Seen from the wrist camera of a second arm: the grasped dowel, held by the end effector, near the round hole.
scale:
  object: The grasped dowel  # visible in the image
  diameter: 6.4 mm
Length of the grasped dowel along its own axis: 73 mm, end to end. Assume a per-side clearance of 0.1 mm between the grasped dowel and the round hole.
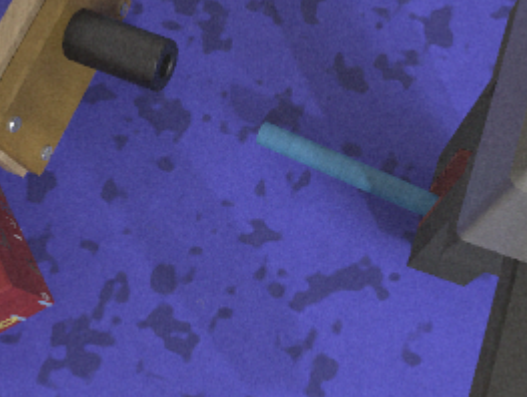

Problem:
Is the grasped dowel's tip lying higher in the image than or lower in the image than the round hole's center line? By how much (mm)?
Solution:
7.6 mm lower

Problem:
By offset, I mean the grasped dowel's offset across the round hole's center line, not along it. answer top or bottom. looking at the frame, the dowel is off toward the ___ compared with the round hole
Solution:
bottom

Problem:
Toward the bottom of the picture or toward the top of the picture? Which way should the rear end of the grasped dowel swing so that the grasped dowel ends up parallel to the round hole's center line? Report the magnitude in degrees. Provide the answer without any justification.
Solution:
3 degrees up

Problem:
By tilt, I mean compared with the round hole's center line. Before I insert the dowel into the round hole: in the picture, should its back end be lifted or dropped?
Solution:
Lifted

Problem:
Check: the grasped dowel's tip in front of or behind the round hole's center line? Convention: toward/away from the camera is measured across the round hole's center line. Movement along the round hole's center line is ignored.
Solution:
behind

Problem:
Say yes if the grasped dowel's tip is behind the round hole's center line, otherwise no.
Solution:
yes
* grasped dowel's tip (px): (261,132)
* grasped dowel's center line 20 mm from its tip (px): (330,162)
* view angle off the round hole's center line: 70 degrees
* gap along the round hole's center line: 26.5 mm
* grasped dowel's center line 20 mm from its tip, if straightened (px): (331,158)
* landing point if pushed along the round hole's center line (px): (171,99)
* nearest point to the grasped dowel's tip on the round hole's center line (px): (262,101)
